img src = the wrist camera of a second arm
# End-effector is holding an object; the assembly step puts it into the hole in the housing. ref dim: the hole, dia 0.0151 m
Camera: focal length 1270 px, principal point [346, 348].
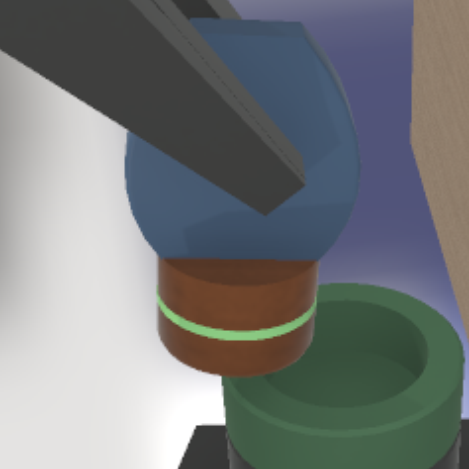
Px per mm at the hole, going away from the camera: 7.1
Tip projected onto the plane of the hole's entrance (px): [238, 362]
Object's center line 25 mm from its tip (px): [246, 53]
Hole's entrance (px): [342, 351]
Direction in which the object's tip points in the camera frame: [-0.08, 0.82, 0.56]
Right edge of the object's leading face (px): [309, 336]
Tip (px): [235, 333]
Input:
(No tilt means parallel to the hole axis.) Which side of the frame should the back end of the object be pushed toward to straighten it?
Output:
Left
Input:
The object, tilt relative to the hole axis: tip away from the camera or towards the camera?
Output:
Towards
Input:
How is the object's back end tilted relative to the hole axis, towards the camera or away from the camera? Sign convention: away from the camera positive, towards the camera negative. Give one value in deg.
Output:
4
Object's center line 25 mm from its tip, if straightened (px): [213, 62]
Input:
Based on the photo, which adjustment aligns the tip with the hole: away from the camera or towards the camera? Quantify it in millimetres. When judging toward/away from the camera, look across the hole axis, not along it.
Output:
Away, 0.8 mm
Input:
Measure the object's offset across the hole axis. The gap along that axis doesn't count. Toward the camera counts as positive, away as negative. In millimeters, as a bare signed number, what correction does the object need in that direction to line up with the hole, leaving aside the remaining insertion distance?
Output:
-0.8
